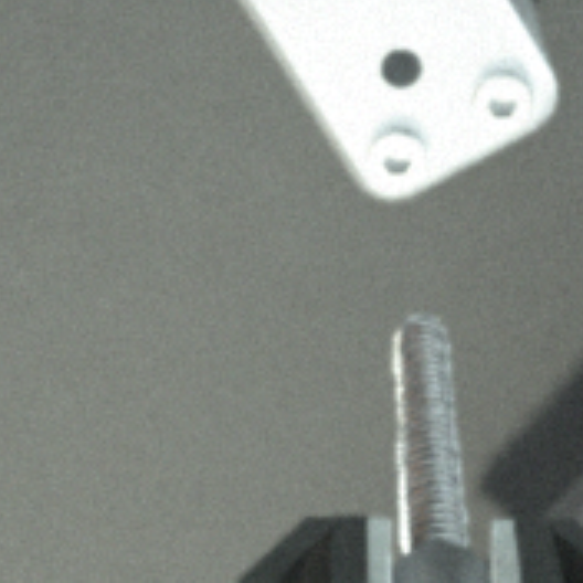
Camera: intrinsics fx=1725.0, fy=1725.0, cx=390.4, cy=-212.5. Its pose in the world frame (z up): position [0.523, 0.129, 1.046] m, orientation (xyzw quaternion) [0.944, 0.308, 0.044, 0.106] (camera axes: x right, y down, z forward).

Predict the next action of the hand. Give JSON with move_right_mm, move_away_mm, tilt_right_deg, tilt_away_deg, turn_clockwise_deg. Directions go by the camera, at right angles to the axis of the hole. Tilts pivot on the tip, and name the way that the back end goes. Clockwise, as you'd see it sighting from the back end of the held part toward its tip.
{"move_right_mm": -0.2, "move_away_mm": -0.1, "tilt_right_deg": 0, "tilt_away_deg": 0, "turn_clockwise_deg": 0}
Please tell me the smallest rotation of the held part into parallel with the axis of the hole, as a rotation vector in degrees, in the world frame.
[0, 0, 0]
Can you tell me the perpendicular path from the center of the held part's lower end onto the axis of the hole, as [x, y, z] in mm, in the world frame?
[-0.3, 0.0, 0.0]
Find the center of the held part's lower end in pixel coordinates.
(421, 336)
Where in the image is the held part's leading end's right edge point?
(447, 335)
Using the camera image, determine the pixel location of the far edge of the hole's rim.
(402, 89)
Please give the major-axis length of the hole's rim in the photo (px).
45
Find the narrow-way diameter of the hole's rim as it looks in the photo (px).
42
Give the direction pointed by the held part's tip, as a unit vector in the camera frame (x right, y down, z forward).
[-0.02, -0.23, 0.97]
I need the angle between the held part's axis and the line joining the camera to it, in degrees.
31
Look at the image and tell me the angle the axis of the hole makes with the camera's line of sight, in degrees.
22
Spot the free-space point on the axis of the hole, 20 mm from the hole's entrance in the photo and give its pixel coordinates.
(406, 152)
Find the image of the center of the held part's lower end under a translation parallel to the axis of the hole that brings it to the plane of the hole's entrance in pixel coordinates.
(403, 69)
